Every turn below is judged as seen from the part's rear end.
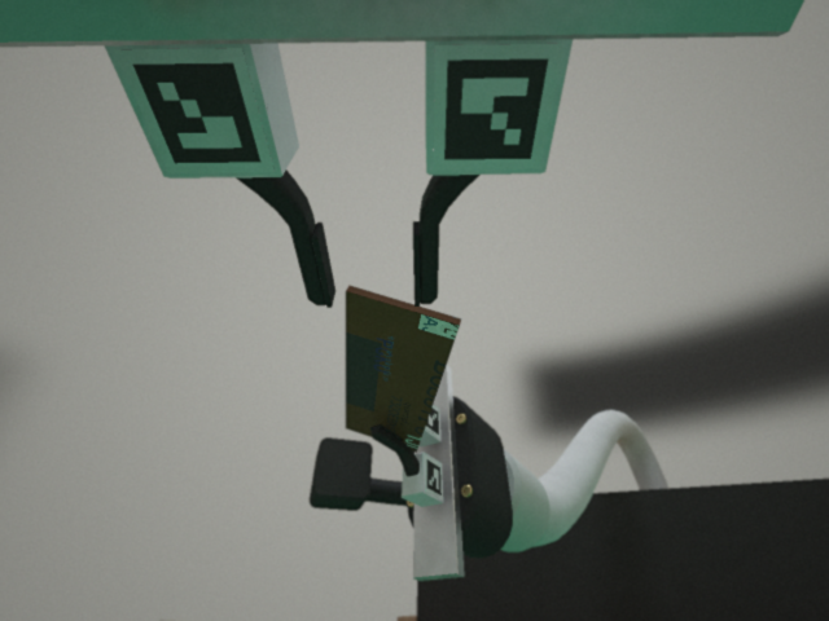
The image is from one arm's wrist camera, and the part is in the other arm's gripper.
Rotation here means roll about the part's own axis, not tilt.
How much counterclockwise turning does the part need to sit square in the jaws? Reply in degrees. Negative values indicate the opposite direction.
-16

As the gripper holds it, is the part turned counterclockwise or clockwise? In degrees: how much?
16° counterclockwise
